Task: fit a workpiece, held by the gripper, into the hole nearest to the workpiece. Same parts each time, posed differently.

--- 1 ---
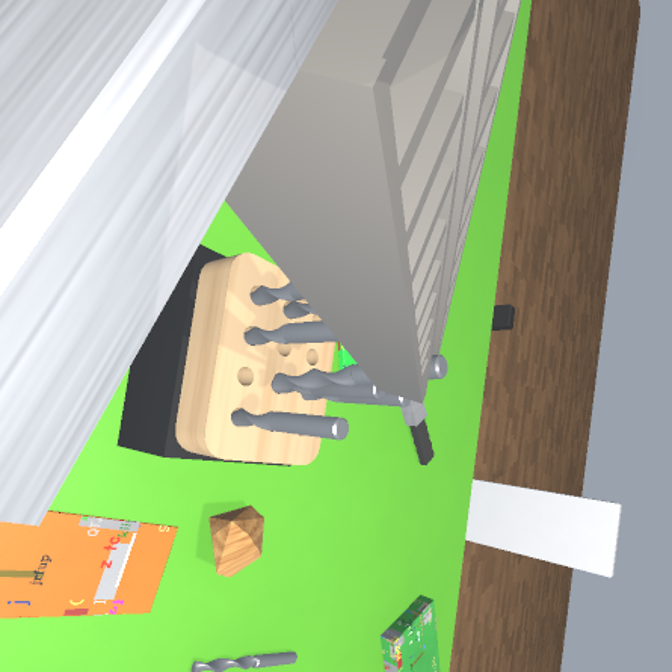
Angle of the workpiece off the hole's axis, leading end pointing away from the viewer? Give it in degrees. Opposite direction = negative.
-3.0

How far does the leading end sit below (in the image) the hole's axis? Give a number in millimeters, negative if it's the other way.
+1.6

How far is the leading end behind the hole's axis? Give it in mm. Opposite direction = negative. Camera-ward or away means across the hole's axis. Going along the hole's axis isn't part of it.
+5.7
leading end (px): (276, 382)

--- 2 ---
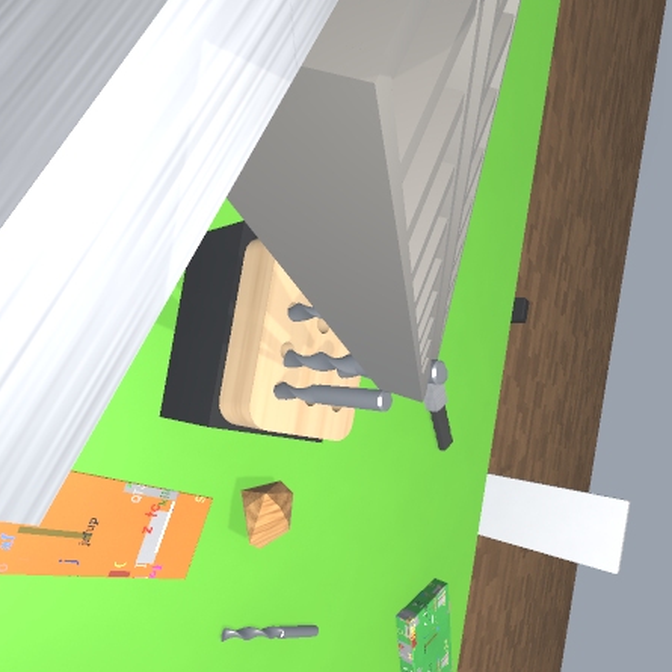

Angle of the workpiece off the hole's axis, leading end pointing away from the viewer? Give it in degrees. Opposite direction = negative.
+1.5

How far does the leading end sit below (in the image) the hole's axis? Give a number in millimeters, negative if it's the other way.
+2.3

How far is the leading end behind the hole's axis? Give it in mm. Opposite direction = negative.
-2.0
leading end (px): (287, 358)

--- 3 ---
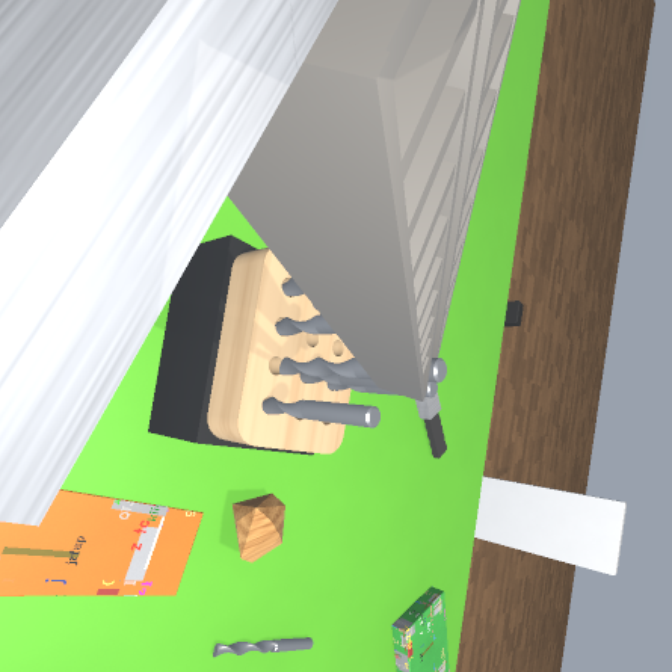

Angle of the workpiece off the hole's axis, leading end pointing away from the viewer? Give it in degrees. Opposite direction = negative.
0.0

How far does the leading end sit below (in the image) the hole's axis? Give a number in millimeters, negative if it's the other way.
0.0

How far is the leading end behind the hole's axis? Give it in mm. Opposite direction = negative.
0.0
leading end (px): (283, 366)

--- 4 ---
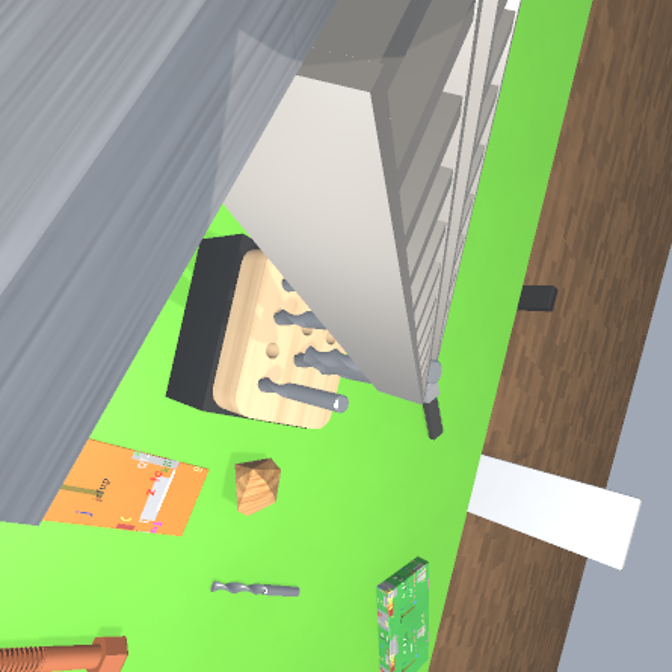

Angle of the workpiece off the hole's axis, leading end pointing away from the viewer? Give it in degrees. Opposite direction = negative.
+7.6

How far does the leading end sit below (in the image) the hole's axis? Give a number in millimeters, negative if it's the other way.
-1.0

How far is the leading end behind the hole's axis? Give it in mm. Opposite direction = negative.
-4.0
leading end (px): (308, 354)

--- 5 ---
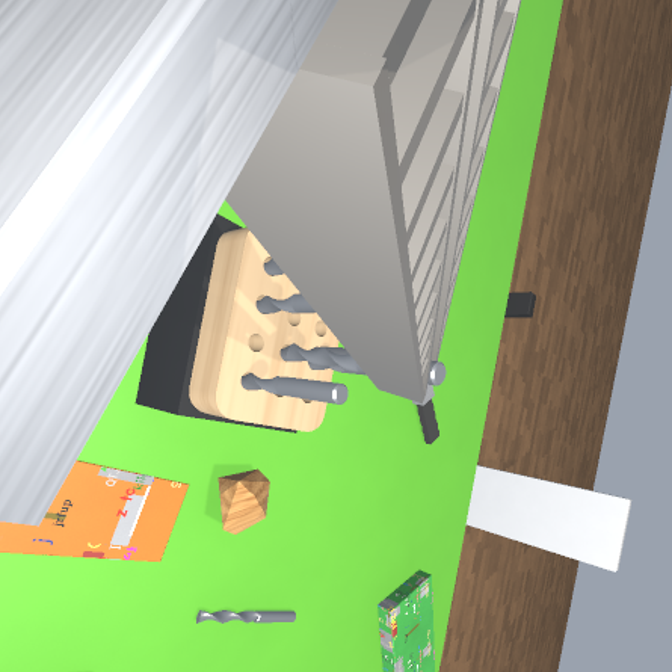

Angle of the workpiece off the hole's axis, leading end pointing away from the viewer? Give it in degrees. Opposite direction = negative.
+1.8

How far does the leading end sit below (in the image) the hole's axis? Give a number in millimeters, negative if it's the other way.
+2.4

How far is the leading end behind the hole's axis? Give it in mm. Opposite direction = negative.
+3.8
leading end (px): (290, 351)

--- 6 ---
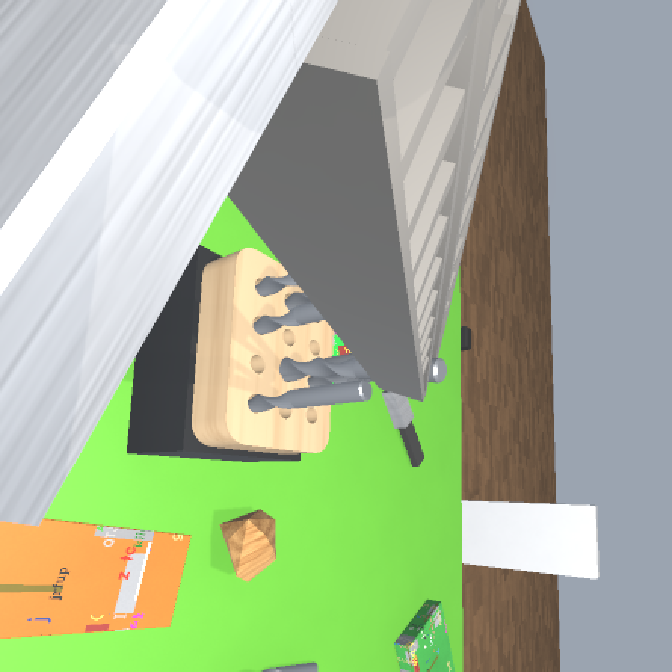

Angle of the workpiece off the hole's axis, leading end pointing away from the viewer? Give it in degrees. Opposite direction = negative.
+6.9

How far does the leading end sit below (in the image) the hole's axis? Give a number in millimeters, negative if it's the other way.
+2.1

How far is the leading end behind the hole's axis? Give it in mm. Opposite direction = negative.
+2.3
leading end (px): (283, 366)
